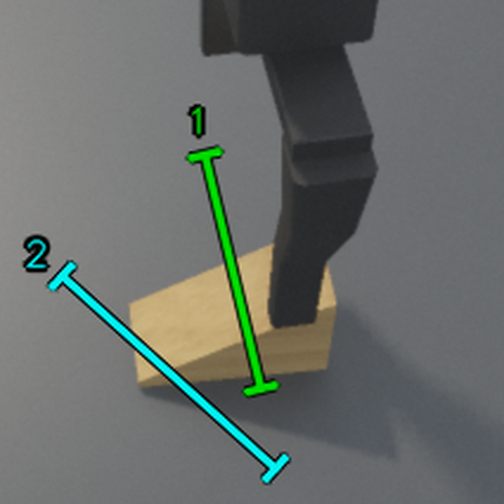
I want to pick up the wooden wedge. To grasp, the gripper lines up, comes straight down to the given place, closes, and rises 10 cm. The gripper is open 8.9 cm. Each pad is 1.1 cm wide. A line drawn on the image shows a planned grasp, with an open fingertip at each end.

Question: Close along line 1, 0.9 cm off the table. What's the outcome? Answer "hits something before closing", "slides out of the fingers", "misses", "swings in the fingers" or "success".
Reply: success
